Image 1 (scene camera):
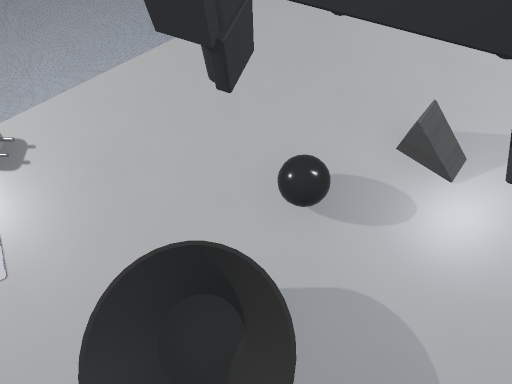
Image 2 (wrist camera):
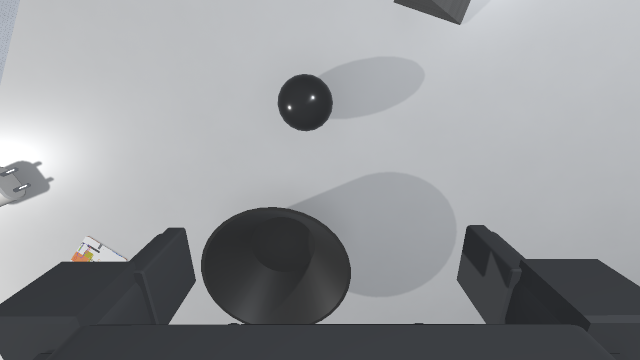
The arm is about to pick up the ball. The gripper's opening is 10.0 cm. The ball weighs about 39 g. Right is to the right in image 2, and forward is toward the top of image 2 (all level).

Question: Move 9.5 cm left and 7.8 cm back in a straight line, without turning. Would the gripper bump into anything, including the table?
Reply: No.
